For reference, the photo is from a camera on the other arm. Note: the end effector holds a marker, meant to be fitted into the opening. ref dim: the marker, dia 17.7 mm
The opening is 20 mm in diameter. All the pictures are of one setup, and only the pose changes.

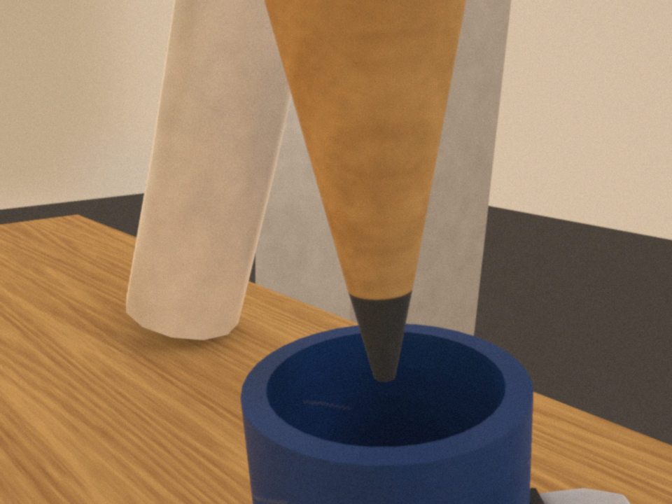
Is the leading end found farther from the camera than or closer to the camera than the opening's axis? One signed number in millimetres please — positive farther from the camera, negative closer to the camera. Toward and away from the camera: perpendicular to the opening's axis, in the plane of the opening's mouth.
0
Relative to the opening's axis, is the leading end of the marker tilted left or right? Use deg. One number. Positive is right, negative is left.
0
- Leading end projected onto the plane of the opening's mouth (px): (384, 378)
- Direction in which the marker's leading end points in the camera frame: [0.07, 0.96, 0.29]

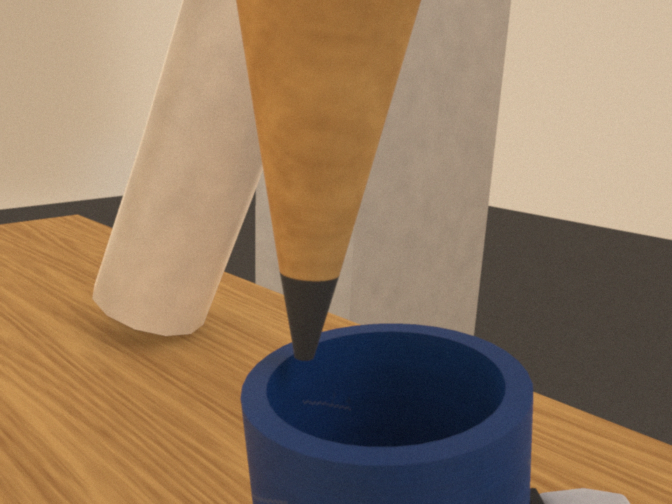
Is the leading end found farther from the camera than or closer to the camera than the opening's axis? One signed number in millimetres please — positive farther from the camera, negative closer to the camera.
4
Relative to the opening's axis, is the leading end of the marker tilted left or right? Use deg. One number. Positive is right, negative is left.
-8
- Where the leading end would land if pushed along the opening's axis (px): (304, 363)
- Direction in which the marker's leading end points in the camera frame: [-0.07, 0.96, 0.25]

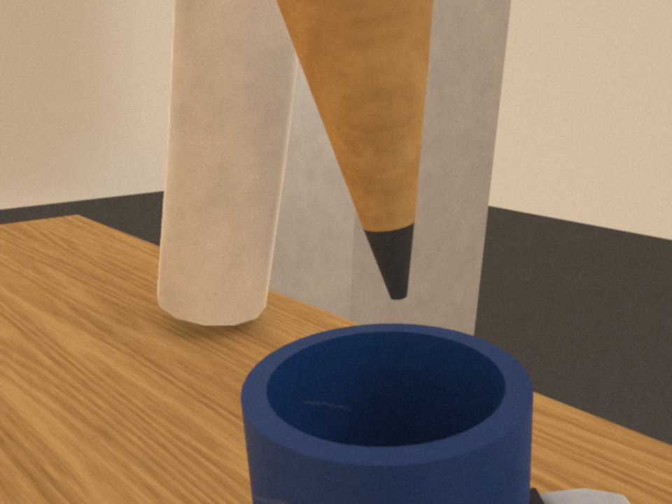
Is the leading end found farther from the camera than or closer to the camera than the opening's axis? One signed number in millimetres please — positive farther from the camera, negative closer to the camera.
14
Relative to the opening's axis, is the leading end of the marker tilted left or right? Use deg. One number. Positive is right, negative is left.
6
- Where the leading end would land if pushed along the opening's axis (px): (399, 317)
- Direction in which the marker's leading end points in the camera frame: [0.16, 0.94, 0.31]

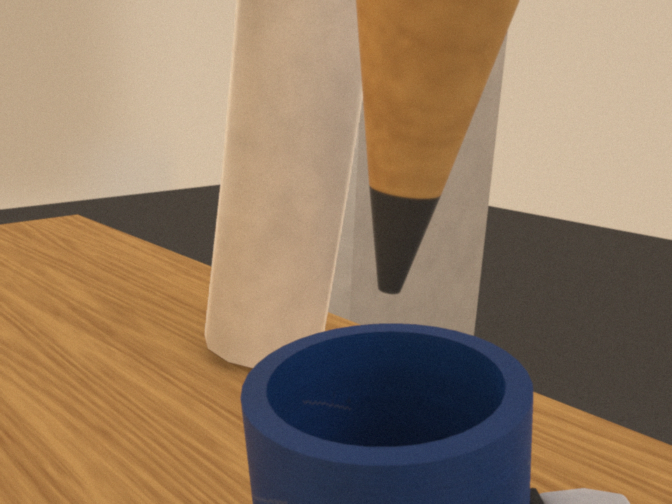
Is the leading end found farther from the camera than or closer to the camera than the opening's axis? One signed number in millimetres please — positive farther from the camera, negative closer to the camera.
-2
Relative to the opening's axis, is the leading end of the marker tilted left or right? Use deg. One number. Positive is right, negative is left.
-10
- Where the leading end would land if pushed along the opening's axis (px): (393, 392)
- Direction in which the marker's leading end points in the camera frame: [-0.11, 0.93, 0.34]

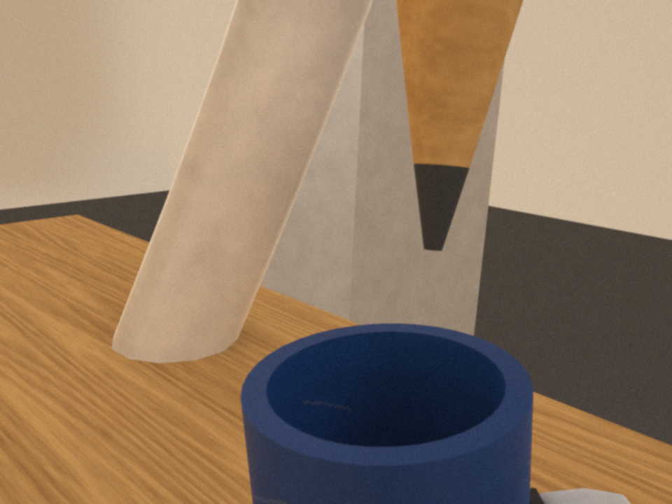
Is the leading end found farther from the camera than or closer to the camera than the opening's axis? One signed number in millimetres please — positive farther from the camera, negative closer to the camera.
11
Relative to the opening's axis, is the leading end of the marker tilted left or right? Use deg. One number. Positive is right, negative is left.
-7
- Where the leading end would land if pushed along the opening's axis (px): (434, 328)
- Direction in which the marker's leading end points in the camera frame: [-0.08, 0.99, 0.11]

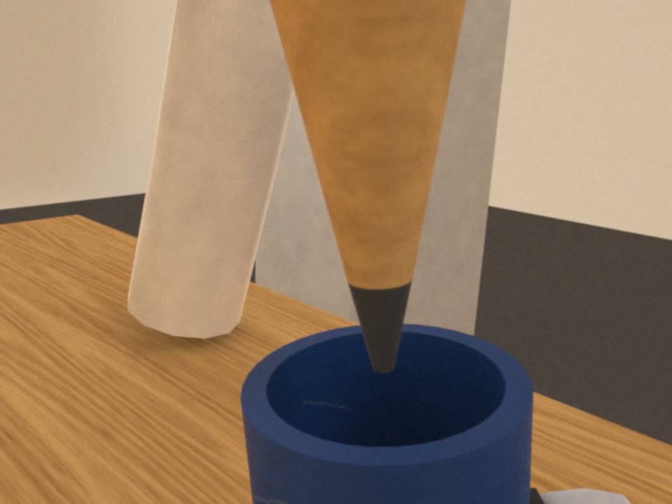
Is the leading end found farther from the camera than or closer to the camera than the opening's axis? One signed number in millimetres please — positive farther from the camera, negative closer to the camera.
0
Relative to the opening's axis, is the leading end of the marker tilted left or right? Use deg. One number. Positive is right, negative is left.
0
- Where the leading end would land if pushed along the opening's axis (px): (383, 378)
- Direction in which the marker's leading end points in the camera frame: [0.06, 0.96, 0.28]
